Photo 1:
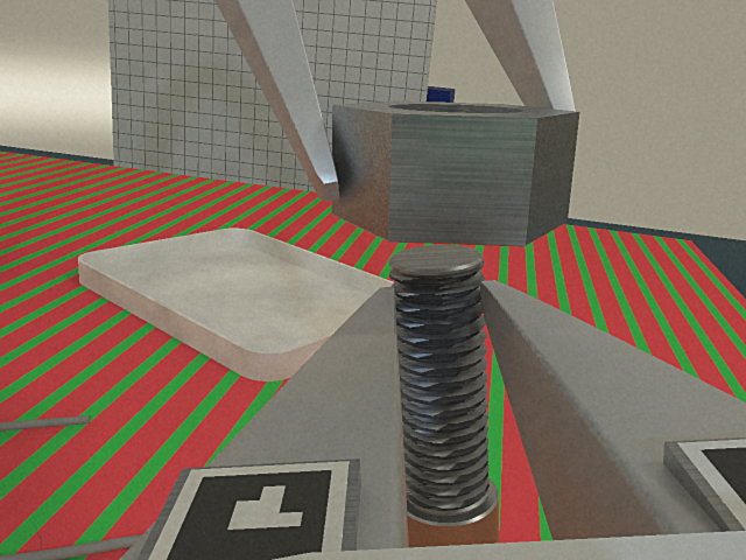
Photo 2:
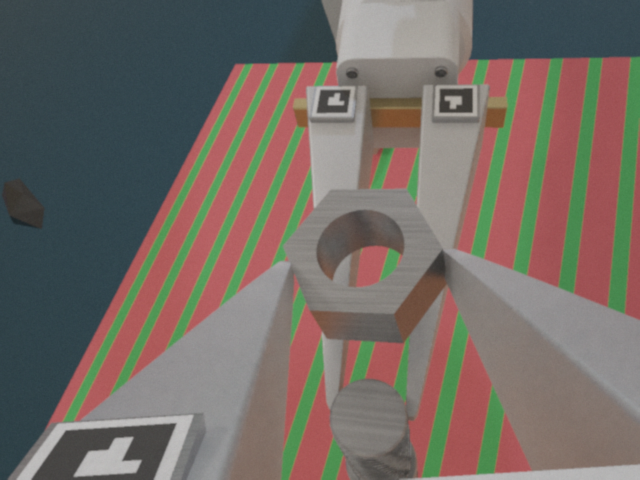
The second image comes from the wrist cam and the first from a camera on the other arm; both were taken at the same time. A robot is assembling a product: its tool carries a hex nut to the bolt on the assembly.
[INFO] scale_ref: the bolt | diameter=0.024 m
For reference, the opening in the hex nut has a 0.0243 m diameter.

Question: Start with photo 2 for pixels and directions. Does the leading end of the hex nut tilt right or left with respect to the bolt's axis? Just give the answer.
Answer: Right

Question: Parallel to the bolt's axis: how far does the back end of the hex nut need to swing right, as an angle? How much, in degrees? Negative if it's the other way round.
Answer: +5

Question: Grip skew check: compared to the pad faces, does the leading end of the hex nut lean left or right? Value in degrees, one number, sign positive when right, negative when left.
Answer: +11

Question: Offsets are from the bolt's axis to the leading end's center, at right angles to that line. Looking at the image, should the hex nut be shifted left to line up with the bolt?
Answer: Yes

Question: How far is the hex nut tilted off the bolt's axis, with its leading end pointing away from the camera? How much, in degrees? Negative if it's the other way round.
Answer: -1

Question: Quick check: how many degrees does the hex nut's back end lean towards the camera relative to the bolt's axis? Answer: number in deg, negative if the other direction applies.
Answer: -1

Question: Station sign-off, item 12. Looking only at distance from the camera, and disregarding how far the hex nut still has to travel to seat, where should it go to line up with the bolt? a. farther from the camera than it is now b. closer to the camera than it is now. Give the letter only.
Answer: b
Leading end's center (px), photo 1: (448, 219)
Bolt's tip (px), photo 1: (435, 256)
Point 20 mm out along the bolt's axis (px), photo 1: (431, 174)
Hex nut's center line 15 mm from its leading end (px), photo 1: (453, 138)
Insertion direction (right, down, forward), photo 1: [0.07, 0.95, 0.30]
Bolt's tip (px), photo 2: (368, 416)
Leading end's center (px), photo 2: (372, 281)
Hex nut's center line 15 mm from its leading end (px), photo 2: (363, 256)
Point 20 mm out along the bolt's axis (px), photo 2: (362, 396)
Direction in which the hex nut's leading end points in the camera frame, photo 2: [0.24, 0.51, 0.83]
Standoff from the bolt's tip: 17 mm
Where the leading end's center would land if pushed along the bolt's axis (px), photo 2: (375, 305)
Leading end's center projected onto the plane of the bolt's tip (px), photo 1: (452, 304)
